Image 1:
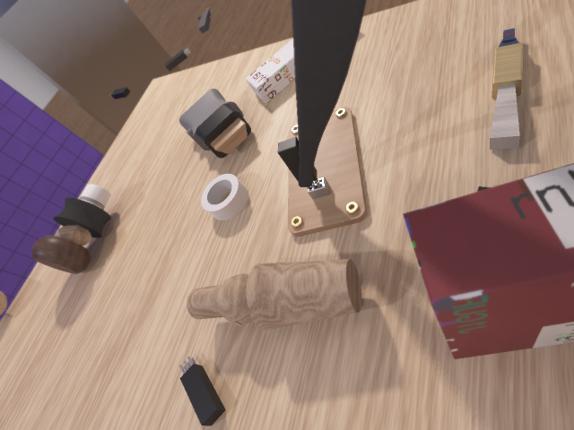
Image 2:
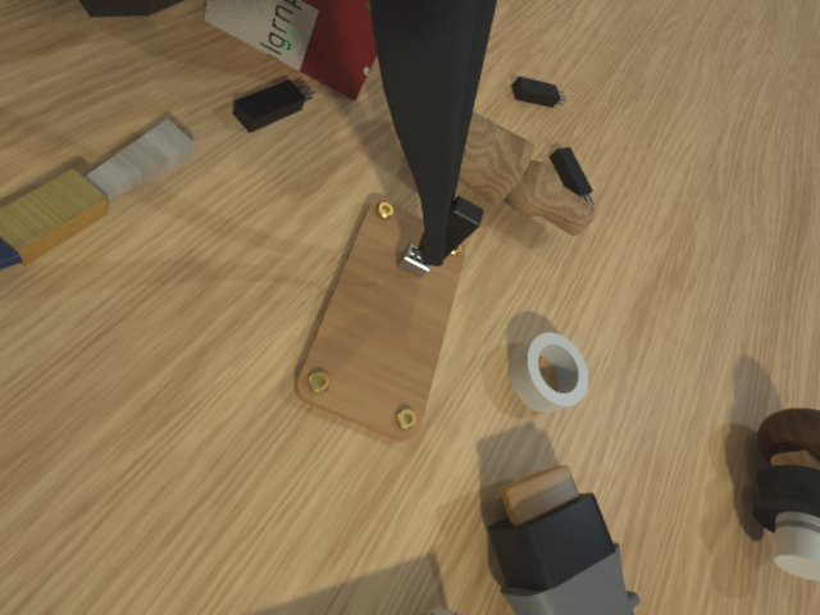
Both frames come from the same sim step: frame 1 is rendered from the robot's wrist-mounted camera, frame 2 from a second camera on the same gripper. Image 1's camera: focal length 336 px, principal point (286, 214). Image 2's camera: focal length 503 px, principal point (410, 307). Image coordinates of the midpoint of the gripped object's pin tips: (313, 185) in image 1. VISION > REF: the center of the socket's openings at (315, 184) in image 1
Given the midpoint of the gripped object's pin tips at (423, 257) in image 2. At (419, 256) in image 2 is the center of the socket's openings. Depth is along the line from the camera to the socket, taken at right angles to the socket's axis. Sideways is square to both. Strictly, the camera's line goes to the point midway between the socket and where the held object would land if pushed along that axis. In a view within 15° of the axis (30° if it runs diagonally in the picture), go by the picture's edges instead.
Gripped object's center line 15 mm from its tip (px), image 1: (300, 165)
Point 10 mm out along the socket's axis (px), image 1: (307, 172)
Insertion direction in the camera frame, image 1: [0.45, 0.50, 0.74]
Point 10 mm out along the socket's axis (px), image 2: (433, 241)
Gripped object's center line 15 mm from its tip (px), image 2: (444, 235)
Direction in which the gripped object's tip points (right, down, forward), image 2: [-0.42, 0.36, 0.84]
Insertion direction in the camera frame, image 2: [-0.43, 0.37, 0.83]
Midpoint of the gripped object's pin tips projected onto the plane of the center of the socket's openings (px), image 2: (422, 257)
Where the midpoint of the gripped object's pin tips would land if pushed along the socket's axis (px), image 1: (313, 185)
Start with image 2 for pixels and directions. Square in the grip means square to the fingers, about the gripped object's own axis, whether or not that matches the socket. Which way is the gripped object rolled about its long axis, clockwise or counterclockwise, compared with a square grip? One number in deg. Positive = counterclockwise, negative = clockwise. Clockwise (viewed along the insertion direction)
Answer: 0
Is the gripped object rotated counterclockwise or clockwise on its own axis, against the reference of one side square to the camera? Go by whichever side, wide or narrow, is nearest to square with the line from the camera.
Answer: Counterclockwise
